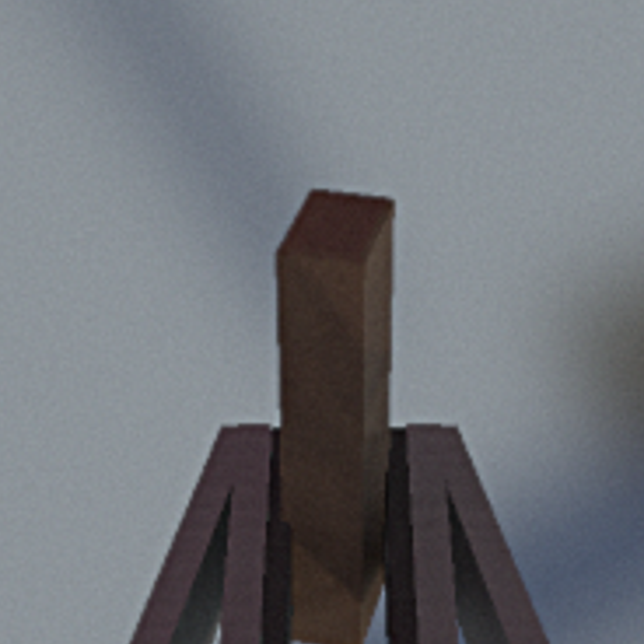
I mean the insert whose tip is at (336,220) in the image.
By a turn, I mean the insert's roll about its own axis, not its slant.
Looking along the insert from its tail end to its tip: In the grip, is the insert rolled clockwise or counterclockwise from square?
counterclockwise
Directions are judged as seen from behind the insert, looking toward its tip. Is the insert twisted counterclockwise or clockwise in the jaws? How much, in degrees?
14° counterclockwise
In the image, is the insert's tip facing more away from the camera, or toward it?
toward
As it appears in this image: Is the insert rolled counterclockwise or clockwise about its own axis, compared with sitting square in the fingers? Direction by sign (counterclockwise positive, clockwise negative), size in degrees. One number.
-14
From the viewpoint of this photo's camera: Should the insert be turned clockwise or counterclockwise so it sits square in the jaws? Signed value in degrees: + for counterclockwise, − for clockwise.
14
